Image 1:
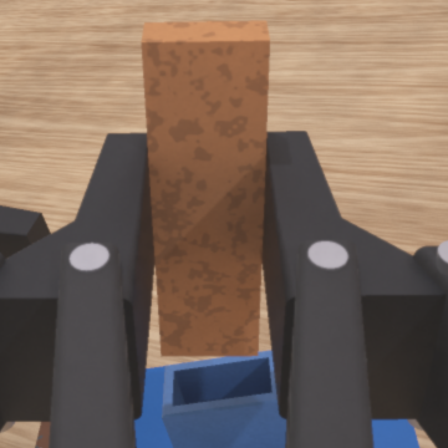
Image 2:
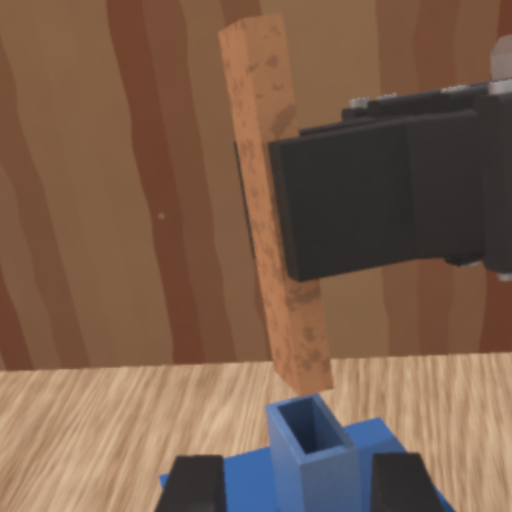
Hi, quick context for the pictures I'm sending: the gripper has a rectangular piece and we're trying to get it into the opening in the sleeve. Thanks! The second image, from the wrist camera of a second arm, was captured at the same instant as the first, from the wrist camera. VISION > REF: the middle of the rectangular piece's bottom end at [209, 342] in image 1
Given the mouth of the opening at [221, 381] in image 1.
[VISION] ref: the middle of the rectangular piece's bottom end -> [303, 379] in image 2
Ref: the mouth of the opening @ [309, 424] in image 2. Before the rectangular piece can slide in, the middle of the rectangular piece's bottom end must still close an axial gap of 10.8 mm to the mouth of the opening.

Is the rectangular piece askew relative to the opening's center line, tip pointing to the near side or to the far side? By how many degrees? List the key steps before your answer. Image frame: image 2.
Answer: If it were straight, the rectangular piece would be seen about 59° from end-on
It's seen about 71° from end-on
Its rear end leans 71 - 59 = 12° to the far side, so its tip points to the near side
=> Near side, 12 deg

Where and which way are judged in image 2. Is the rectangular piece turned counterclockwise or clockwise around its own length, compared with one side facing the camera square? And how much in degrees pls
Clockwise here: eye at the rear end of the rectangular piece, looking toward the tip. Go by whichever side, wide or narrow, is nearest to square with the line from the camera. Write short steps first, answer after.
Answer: Across its tip, its midline runs from [287, 383] to [318, 375]
Square to the camera, that would run from [286, 382] to [319, 377]
So it's rolled about 15° counterclockwise
=> Counterclockwise, 15 deg

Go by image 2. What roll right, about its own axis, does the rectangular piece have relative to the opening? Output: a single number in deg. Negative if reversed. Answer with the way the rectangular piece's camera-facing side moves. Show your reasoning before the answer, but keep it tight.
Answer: Across its tip, its midline runs from [287, 383] to [318, 375]
Matched to the opening, that would run from [287, 383] to [318, 375]
So it's rolled about 0°
=> 0

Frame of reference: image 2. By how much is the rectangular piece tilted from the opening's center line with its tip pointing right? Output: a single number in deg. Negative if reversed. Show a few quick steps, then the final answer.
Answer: Tip at [303, 379]
50 mm back along its center line: [261, 108]
If it were straight, that would be at [277, 113]
The difference has a component of 15.4 px left
At about 6.01 px/mm, that's 15.4 / 6.01 = 2.6 mm
Its rear end leans asin(2.6 / 50) = 3° that way, so its tip points right
=> 3
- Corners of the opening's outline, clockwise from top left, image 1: [173, 370], [268, 357], [272, 392], [172, 406]
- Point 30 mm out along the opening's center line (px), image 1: [185, 267]
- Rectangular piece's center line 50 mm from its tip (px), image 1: [206, 111]
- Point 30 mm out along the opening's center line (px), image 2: [295, 289]
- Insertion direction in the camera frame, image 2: [0.10, 0.83, 0.56]
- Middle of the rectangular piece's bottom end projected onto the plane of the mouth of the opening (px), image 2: [307, 424]
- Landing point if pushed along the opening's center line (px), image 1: [221, 380]
